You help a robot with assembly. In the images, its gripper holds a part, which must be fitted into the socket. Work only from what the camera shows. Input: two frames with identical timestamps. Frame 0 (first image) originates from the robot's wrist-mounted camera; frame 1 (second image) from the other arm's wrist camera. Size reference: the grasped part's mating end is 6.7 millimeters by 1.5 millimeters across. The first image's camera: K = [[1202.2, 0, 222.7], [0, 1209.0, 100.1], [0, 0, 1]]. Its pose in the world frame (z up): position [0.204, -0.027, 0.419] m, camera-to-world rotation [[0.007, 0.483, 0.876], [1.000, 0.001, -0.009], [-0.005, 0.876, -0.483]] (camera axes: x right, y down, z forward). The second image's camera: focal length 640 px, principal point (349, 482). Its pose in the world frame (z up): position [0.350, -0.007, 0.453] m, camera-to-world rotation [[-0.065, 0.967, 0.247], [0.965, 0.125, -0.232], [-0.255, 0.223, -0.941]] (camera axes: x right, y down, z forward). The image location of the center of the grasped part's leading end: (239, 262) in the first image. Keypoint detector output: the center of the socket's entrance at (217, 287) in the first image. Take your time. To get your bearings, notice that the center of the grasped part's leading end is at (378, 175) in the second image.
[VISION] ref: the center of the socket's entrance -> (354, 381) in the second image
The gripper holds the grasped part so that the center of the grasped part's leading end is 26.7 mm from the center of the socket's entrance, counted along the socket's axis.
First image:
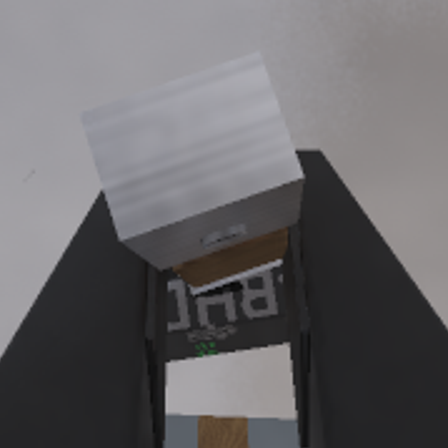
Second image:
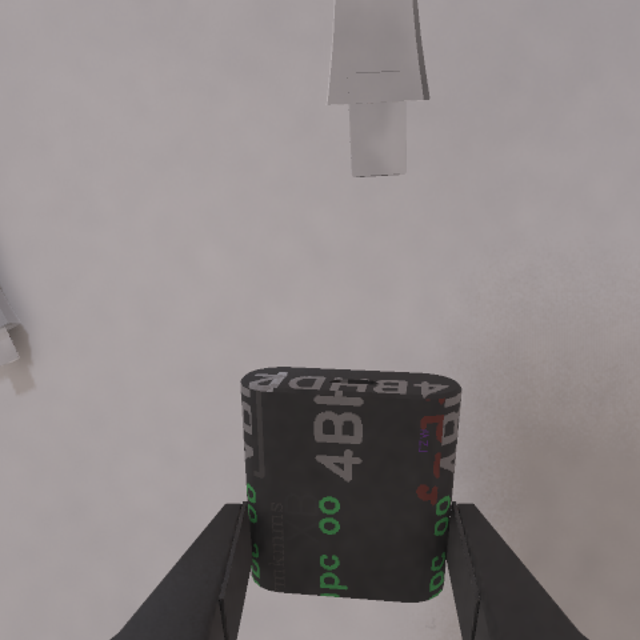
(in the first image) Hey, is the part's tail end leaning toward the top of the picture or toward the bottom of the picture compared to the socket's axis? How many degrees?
6 degrees down
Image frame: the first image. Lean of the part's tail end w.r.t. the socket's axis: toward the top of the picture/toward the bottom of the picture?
down
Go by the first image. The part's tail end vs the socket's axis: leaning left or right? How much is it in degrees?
2 degrees left
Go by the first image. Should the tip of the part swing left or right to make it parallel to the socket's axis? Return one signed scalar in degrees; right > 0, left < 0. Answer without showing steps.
-2
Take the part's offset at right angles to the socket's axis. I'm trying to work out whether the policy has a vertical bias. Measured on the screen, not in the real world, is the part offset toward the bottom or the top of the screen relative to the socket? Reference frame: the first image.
Bottom
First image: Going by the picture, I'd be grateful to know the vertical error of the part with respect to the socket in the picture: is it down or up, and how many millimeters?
Down, 1.5 mm
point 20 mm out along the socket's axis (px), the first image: (215, 260)
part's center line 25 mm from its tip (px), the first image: (231, 242)
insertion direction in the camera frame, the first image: [0.01, 0.31, 0.95]
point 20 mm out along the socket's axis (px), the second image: (357, 232)
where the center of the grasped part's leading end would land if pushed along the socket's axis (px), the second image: (372, 386)
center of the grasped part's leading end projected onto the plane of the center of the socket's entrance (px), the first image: (238, 298)
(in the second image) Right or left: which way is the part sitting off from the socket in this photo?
right
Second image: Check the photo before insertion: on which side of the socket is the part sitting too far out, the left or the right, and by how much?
The right, 2.4 mm
